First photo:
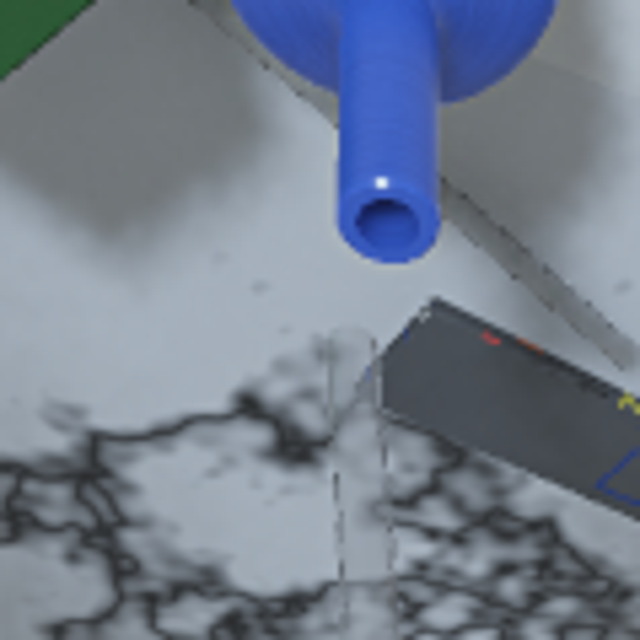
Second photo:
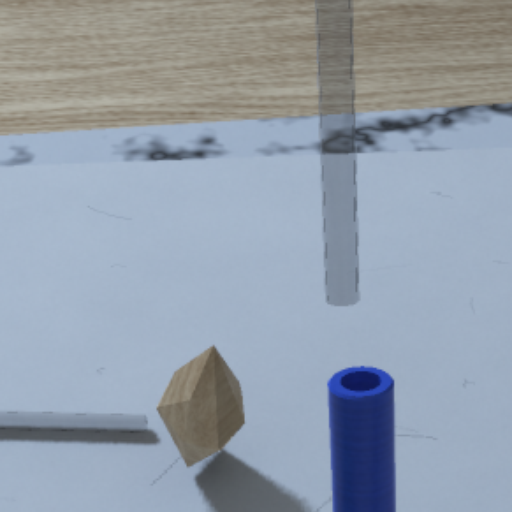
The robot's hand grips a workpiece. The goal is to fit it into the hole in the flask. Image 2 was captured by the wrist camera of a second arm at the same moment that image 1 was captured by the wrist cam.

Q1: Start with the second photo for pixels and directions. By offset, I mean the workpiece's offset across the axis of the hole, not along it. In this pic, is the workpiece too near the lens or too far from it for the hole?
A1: Too near
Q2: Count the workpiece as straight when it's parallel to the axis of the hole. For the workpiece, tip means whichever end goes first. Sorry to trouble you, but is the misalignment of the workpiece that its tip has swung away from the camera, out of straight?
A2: No
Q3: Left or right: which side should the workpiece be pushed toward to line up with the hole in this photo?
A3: right
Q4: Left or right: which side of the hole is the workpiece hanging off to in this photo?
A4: left
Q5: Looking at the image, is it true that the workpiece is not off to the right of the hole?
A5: Yes
